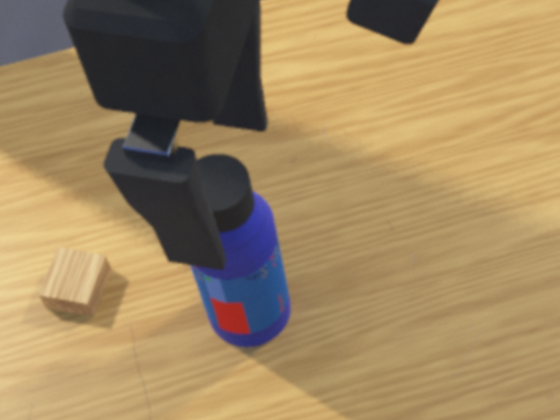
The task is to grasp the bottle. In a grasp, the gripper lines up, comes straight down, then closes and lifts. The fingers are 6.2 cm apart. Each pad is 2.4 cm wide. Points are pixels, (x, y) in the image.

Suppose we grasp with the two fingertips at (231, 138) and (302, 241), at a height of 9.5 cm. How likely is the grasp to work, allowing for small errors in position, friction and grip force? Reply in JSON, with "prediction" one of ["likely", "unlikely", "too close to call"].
{"prediction": "too close to call"}
